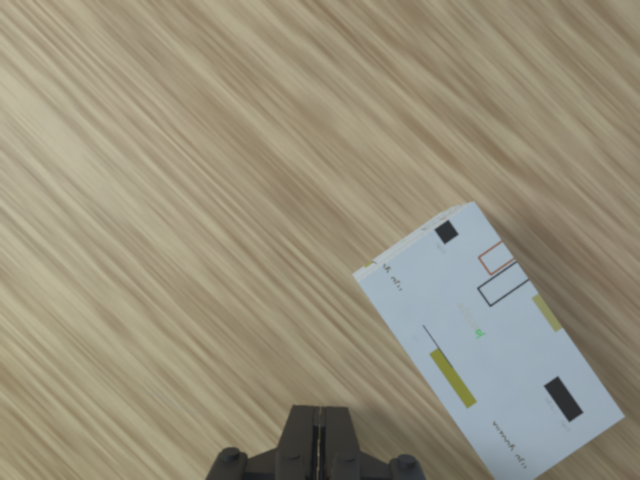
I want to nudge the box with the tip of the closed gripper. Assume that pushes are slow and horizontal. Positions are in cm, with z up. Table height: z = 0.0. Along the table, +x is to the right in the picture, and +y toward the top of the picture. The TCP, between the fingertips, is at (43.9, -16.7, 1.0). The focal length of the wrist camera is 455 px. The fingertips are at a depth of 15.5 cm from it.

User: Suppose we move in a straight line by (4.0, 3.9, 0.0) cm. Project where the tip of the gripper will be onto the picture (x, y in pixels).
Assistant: (438, 322)

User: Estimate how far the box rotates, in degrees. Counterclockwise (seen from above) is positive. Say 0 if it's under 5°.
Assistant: -31
